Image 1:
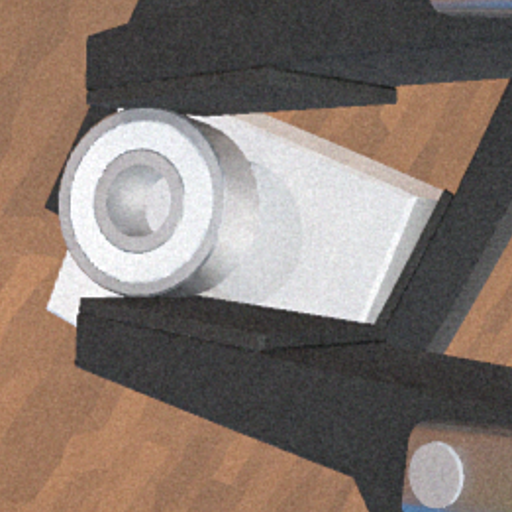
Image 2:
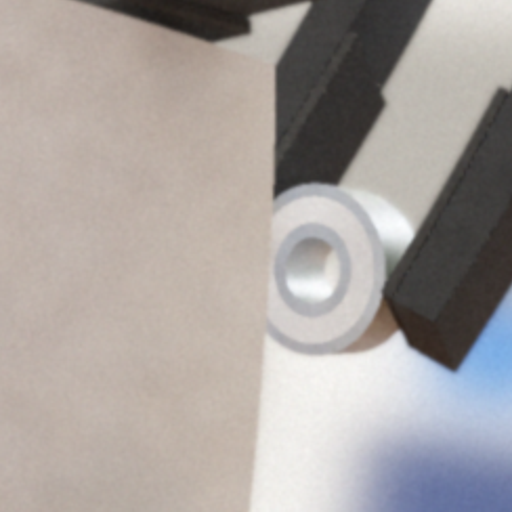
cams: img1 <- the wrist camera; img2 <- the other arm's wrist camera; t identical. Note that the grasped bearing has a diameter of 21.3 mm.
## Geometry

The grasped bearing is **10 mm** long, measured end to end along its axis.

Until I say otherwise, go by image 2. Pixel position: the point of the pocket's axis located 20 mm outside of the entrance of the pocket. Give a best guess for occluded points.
[250, 293]
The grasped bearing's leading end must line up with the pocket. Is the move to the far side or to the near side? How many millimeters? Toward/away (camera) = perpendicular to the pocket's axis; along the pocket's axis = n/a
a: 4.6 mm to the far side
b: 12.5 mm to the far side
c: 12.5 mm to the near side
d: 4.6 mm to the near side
a
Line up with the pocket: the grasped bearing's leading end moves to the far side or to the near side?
far side
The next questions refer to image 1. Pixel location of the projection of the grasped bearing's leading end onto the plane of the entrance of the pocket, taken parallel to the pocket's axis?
[264, 214]
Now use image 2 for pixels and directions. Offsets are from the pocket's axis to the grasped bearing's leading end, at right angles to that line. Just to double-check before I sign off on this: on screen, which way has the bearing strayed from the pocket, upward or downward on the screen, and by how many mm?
Upward, 3.3 mm
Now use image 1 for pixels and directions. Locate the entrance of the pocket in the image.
[233, 234]
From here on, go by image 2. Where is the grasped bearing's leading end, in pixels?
[311, 270]
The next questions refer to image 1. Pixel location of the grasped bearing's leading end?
[175, 207]
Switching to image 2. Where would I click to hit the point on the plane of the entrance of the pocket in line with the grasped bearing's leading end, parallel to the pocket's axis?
[185, 260]
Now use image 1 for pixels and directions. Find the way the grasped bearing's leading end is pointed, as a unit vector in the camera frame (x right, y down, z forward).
[0.57, 0.04, 0.82]
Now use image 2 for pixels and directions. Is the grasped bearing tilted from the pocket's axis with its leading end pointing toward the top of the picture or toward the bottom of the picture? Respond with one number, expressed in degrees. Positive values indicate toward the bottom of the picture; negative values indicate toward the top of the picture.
1
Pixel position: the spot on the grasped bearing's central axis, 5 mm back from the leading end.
[332, 271]
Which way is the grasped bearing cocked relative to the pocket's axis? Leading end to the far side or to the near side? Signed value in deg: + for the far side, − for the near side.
3
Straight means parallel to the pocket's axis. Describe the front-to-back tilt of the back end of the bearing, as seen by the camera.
Leaning toward the camera
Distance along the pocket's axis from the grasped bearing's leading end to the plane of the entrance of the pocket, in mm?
27.1 mm
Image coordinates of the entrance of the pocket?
[150, 289]
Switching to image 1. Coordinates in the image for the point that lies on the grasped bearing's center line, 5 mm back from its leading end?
[156, 204]
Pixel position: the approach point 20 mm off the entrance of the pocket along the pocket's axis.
[168, 232]
